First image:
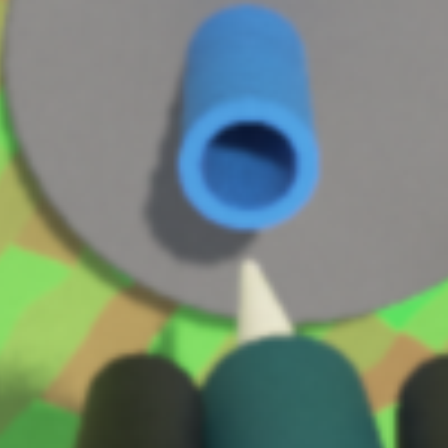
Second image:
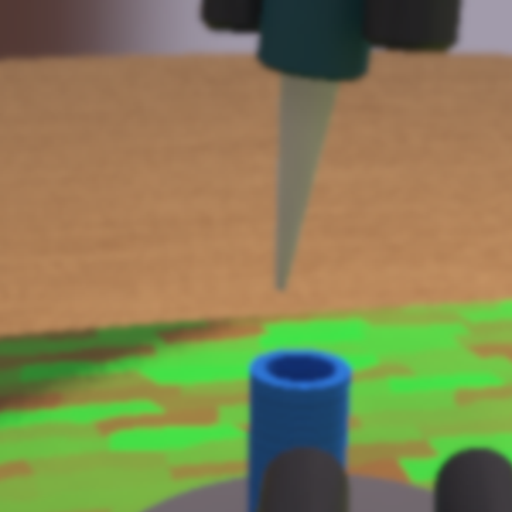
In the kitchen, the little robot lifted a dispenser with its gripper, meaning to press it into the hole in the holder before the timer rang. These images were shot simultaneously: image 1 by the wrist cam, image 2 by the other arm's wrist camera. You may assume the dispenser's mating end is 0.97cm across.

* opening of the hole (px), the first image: (249, 165)
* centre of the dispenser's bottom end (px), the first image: (248, 268)
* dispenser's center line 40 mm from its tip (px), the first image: (284, 424)
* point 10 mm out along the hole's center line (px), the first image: (250, 198)
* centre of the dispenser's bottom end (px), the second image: (280, 289)
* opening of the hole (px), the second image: (300, 368)
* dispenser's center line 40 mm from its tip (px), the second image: (314, 48)
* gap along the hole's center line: 16.0 mm
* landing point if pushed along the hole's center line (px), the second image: (277, 379)
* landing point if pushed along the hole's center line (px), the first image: (247, 212)
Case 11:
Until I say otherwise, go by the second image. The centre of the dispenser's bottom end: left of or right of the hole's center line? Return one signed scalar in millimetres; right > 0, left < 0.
-3.9
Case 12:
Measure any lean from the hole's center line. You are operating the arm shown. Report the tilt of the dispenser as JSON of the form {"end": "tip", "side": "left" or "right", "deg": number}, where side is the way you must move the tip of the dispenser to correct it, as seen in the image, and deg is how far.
{"end": "tip", "side": "right", "deg": 5}
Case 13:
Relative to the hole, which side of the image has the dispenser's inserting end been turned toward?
Left
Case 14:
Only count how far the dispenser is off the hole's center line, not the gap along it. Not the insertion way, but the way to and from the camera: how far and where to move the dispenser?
5.2 mm farther from the camera
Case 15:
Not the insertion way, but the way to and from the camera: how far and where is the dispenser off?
5.2 mm too close to the camera
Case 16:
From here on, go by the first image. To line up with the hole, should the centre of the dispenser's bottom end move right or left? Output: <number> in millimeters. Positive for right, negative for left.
0.4
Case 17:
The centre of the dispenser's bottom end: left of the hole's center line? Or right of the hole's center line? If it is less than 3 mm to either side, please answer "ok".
ok
